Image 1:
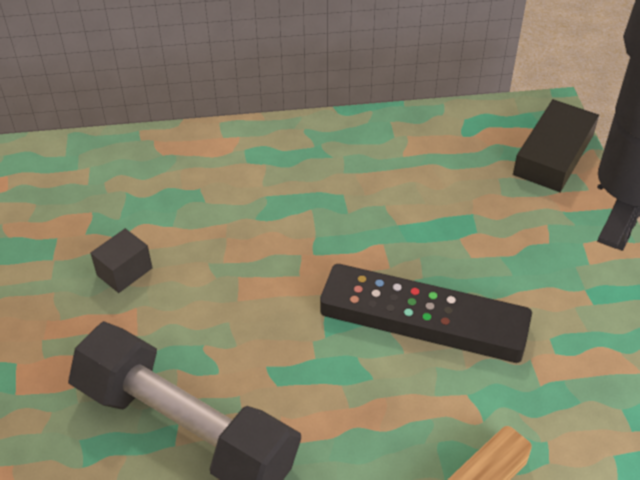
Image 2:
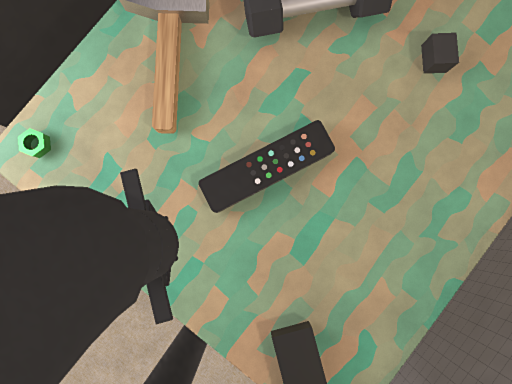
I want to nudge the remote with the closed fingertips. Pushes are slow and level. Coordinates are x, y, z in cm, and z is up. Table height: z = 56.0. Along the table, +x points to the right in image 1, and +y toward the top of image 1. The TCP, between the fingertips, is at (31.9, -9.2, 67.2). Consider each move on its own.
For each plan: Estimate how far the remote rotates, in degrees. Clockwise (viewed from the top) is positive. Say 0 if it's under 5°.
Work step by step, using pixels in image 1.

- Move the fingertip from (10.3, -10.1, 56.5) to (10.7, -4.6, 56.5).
Center of mass: (424, 311)
Path: (338, 332) to (342, 283)
Looking along the push, its line passes 7.3 cm left of the center of mass.
Pushing on the left turns it clockwise.
Answer: 23

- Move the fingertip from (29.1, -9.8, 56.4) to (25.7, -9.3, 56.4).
Center of mass: (424, 311)
Path: (556, 330) to (516, 325)
The line of the push goes through the center of mass.
That leaves almost no lever to turn it.
Answer: 0
